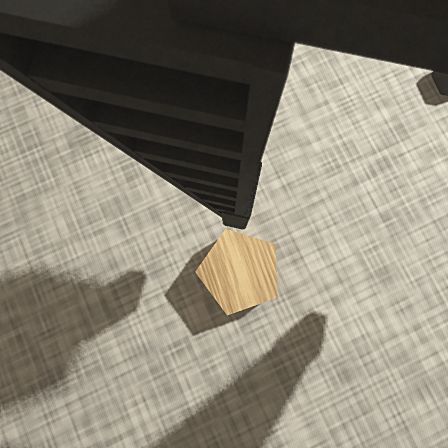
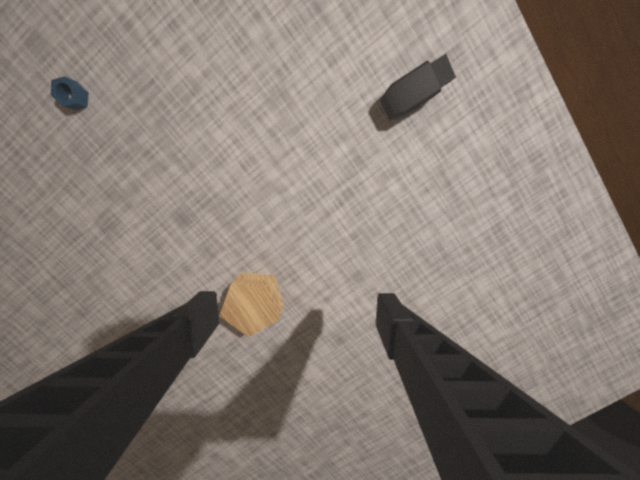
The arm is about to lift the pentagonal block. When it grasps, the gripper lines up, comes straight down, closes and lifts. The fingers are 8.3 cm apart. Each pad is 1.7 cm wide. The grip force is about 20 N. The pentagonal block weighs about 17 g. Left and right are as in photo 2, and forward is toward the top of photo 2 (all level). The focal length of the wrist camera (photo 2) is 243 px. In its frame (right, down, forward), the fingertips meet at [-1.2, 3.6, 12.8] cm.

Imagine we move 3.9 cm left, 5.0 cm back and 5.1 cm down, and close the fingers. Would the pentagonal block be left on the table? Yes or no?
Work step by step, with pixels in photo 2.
Open fingertips: [200, 334] and [307, 335]
Their height above the table: 1.5 cm
Way in: clear.
The fingers overlap it by 0.8 cm from their tips.
They meet a corner or a slope.
That's too steep for friction to hold.
Answer: Yes

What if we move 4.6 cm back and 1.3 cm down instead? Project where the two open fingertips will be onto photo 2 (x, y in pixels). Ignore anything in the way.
[233, 366] and [367, 367]

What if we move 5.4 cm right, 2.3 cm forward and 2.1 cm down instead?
[320, 255] and [461, 256]

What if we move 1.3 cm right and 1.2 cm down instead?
[249, 297] and [393, 299]

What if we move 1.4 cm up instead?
[206, 323] and [382, 325]

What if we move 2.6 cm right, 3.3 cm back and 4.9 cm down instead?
[283, 315] and [393, 317]

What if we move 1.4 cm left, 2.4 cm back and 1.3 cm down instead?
[207, 333] and [345, 335]

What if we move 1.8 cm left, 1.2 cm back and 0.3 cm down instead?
[190, 325] and [341, 327]

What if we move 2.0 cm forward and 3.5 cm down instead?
[237, 253] and [365, 255]
